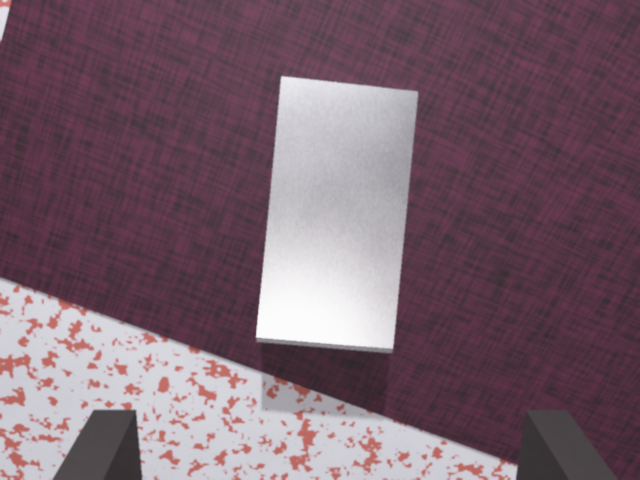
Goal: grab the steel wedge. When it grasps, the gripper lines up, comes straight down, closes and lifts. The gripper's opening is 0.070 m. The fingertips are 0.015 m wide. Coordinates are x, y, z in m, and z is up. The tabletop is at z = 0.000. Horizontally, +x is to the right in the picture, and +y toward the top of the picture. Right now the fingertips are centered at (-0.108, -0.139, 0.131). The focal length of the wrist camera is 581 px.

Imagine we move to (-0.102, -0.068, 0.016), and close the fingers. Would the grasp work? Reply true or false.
false

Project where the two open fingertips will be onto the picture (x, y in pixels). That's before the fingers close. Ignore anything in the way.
(229, 43) and (437, 47)

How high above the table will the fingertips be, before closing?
0.016 m
